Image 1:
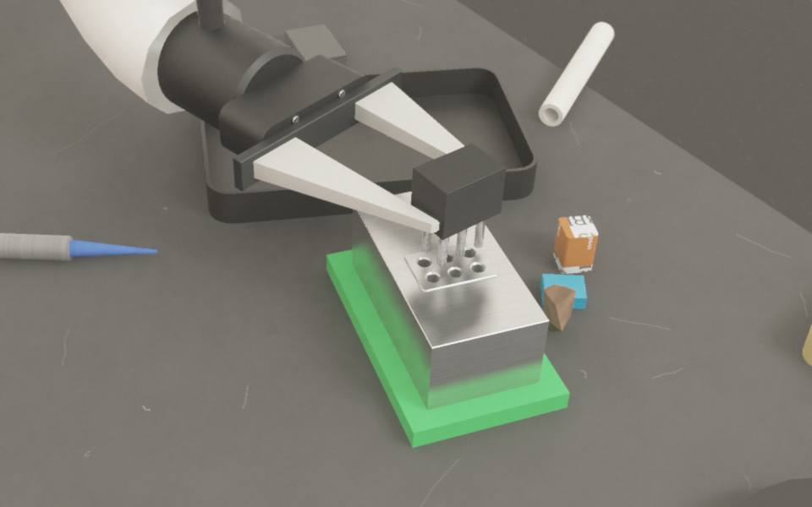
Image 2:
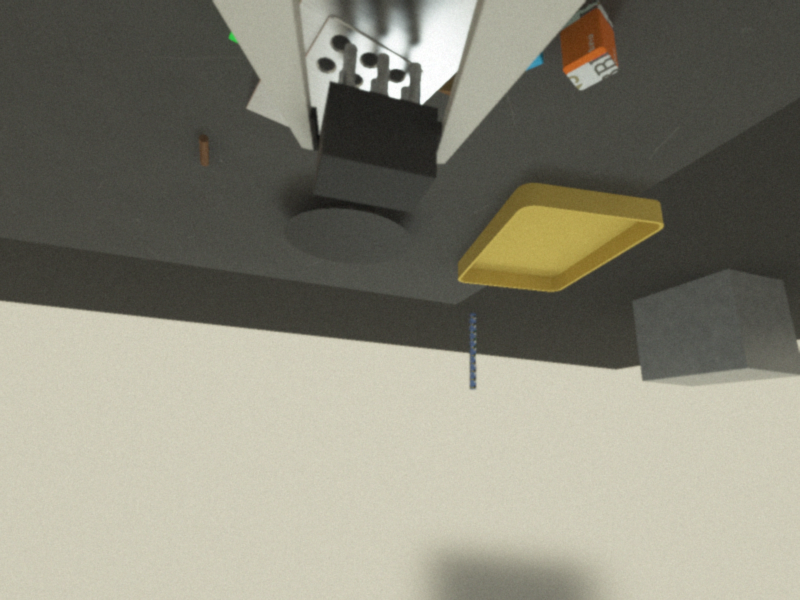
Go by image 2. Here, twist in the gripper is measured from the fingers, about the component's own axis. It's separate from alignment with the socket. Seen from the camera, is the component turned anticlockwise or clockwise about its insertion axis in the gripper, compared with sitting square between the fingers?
Clockwise
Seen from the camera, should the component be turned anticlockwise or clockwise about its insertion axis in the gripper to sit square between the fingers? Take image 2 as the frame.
Anticlockwise
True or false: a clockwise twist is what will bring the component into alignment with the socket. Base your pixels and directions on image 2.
True
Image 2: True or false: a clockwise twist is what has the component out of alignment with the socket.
False
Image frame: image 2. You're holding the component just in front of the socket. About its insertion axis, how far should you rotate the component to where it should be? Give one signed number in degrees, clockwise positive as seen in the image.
+18°
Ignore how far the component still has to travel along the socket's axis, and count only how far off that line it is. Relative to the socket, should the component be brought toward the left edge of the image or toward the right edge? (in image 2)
It should be brought toward the left edge.
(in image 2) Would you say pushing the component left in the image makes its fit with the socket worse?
No
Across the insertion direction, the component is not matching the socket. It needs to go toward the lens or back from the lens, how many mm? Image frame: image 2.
Back from the lens, 5.4 mm.
